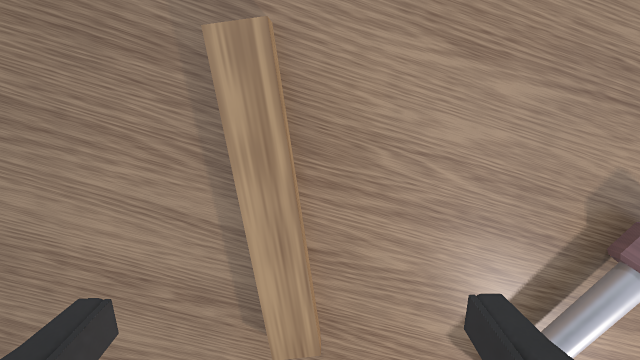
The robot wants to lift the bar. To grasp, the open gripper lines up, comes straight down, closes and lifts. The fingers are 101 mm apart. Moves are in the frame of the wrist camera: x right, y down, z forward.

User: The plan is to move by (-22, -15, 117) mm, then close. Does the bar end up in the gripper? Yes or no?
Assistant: No
